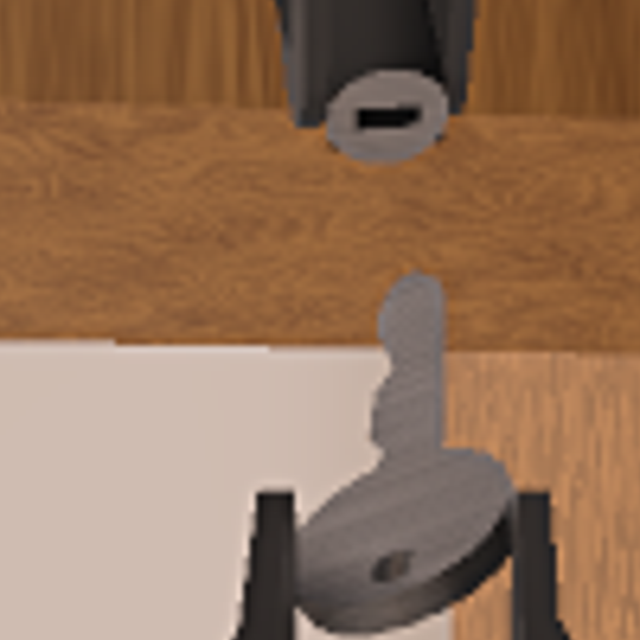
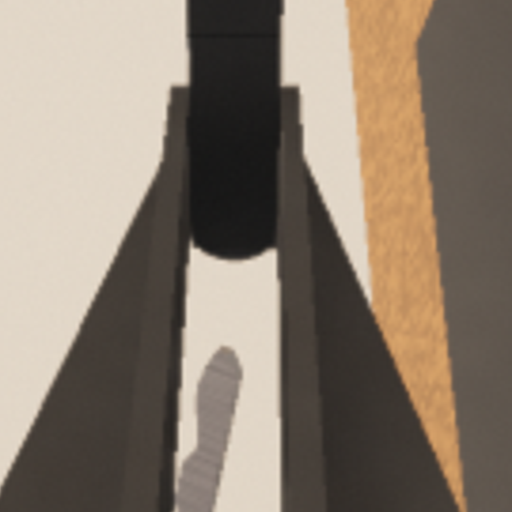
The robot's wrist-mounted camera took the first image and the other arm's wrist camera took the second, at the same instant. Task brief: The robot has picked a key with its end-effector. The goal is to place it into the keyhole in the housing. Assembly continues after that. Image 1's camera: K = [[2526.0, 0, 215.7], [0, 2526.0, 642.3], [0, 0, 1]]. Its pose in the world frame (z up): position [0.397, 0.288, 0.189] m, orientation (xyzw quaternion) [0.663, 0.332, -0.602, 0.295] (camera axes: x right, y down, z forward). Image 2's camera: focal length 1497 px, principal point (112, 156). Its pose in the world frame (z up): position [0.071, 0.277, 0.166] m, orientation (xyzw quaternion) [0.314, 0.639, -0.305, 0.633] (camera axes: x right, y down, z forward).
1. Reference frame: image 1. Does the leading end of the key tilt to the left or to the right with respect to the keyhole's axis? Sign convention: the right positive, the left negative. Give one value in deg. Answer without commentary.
6

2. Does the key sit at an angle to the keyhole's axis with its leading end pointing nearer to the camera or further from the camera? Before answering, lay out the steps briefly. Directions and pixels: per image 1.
If it were straight, the key would be seen about 46° from end-on
It's seen about 28° from end-on
Its tail end leans 46 - 28 = 18° nearer to the camera, so its leading end points further from the camera
=> further
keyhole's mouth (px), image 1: (388, 117)
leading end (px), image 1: (410, 284)
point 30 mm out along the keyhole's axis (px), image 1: (434, 335)
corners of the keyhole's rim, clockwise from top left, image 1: (355, 109), (421, 104), (420, 125), (354, 130)
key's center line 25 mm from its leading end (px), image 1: (406, 421)
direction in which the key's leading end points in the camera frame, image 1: [0.08, -0.59, 0.81]
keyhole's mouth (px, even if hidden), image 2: (234, 231)
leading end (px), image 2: (225, 349)
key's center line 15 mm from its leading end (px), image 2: (207, 436)
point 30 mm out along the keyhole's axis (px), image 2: (233, 382)
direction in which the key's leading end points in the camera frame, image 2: [0.15, -0.92, -0.37]
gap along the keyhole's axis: 23.2 mm
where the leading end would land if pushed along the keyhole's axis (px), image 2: (225, 231)
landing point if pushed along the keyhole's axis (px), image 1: (376, 118)

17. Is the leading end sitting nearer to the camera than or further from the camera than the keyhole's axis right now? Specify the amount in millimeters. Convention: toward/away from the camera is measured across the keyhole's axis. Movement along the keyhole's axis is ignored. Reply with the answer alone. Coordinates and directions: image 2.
0.1 mm further
